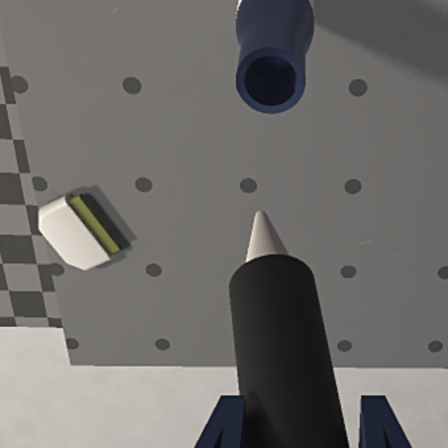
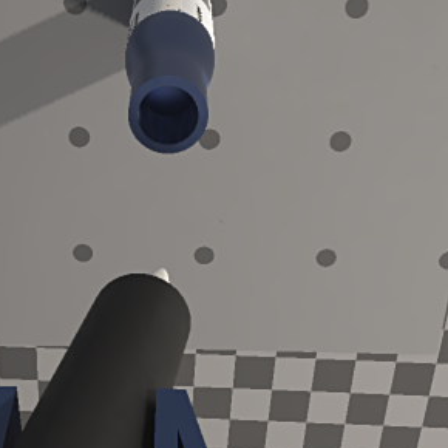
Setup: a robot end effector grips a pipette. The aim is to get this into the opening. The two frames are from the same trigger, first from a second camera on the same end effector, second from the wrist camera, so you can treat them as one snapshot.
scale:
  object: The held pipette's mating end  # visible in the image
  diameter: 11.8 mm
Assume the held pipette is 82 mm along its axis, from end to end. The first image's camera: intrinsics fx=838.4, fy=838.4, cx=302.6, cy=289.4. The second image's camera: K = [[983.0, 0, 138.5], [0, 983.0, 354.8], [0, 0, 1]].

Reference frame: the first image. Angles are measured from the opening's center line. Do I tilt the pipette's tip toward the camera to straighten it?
No.
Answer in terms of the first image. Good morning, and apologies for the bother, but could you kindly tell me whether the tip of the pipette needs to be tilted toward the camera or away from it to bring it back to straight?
Away
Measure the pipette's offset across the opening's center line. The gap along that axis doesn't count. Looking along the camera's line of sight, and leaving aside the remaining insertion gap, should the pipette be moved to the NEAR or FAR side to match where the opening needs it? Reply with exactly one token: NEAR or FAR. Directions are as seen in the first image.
FAR
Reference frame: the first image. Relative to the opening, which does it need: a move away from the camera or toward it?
away
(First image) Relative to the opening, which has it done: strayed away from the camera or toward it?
toward
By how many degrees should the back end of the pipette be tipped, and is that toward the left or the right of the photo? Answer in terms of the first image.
8°, toward the left.
